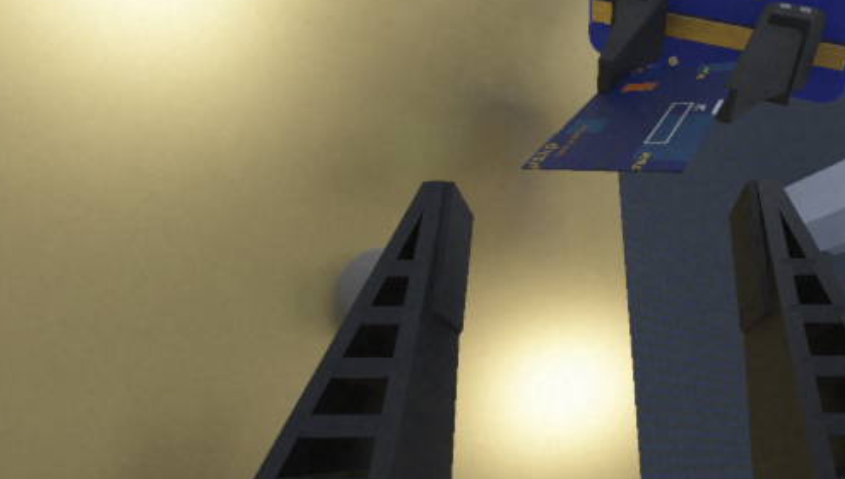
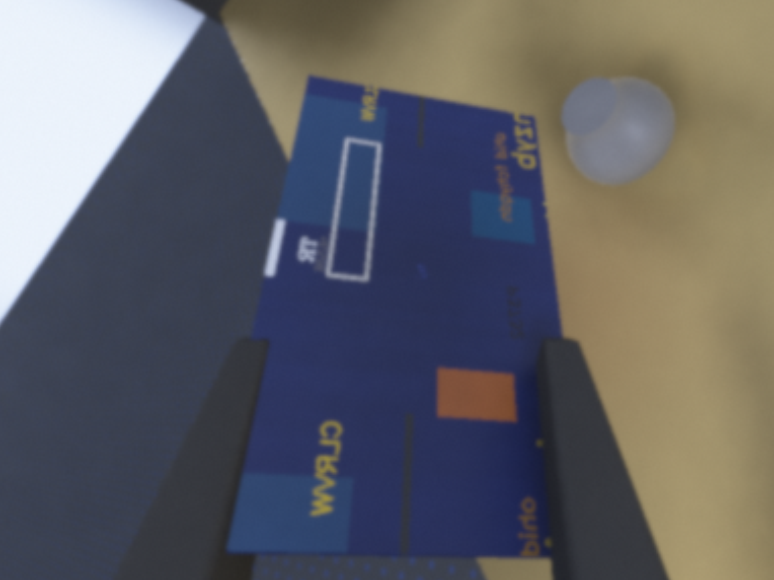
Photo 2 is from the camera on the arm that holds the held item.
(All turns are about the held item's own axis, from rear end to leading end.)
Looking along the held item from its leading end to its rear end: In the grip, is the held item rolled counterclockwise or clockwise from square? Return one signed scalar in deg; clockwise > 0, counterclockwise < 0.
-16
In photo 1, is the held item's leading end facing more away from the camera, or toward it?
toward
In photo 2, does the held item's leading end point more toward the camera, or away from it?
away
